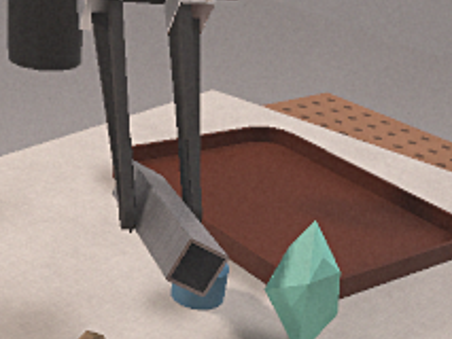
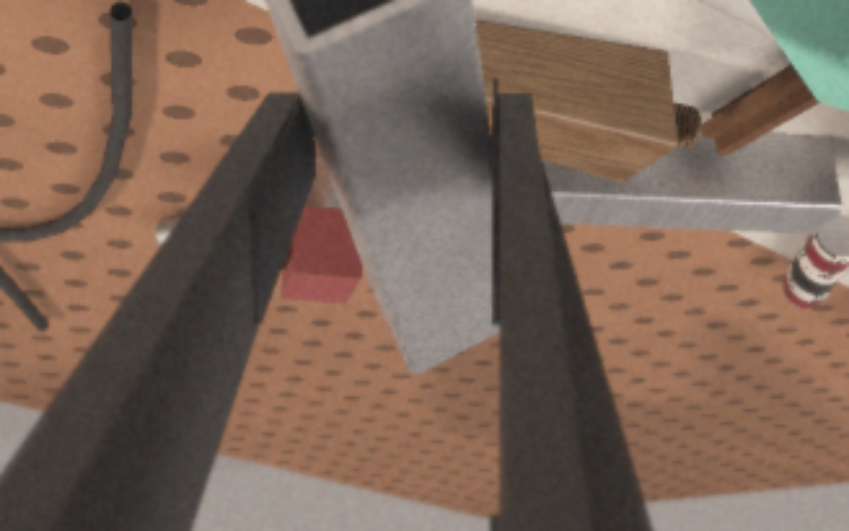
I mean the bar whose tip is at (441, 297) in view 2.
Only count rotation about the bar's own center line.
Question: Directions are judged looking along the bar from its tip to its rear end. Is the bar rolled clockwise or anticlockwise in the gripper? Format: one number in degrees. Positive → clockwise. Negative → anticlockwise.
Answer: 27

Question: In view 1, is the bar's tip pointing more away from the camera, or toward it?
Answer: toward
